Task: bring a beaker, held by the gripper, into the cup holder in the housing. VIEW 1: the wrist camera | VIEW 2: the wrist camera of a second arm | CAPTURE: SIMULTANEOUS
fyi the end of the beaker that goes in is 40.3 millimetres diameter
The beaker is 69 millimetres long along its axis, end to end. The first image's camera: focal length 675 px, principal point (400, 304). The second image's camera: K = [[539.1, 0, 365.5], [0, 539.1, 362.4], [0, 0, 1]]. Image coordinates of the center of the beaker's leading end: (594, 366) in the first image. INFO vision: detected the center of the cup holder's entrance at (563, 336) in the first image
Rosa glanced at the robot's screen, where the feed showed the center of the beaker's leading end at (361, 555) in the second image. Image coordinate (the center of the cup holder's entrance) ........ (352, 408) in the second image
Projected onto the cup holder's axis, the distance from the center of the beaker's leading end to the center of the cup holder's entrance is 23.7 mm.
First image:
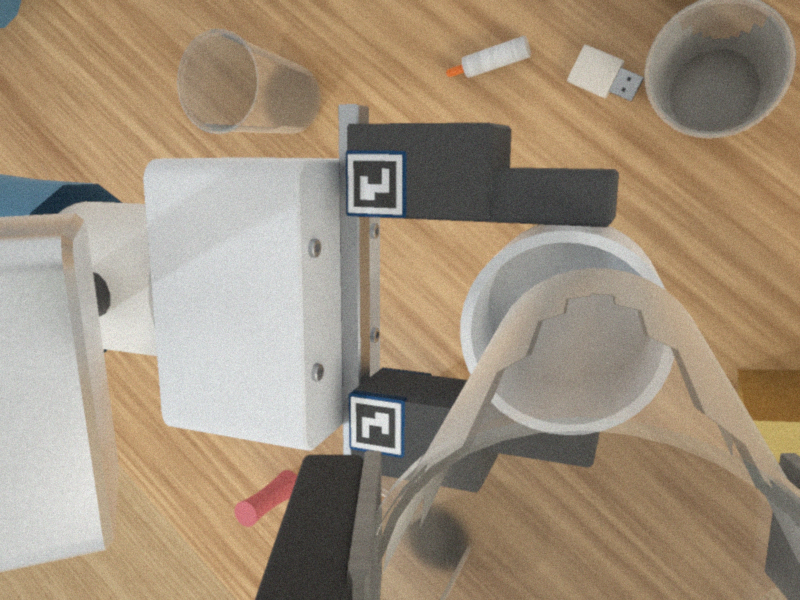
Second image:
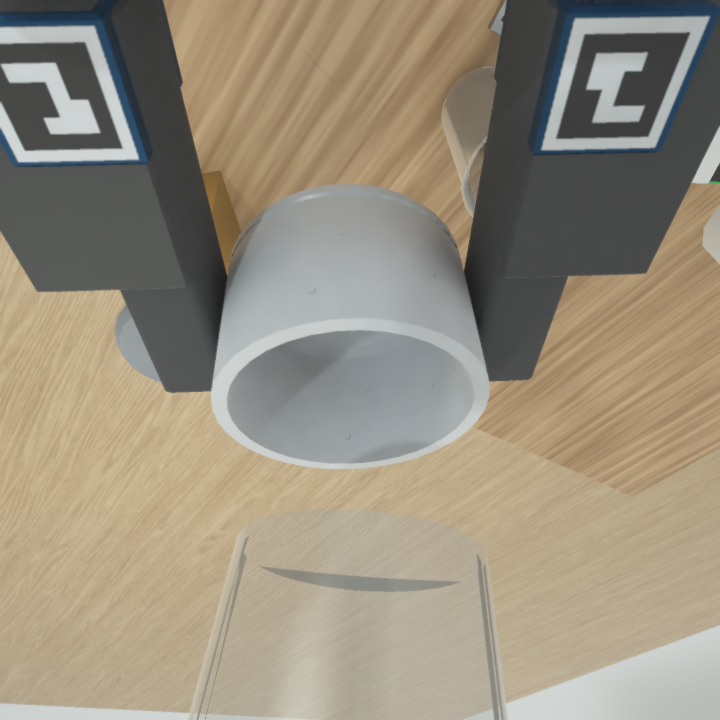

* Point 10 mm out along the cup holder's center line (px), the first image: (561, 347)
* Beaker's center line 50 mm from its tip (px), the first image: (593, 524)
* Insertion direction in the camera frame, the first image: [0.27, -0.21, 0.94]
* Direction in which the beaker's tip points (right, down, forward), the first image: [0.26, -0.32, 0.91]
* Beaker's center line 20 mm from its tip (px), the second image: (351, 699)
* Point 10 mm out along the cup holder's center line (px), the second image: (354, 459)
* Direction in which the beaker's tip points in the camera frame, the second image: [0.07, -0.81, 0.59]
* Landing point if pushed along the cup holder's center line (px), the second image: (355, 428)
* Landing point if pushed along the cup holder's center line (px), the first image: (595, 336)

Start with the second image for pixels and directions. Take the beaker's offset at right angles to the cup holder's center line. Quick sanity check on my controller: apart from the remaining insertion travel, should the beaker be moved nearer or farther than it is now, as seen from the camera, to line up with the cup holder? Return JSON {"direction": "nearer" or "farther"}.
{"direction": "nearer"}

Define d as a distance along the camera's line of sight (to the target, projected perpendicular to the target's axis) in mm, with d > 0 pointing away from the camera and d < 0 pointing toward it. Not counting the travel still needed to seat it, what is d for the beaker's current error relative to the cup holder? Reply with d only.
6.9

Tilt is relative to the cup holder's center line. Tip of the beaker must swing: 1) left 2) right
1

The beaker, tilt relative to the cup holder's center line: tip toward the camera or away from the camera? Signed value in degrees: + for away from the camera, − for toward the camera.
0
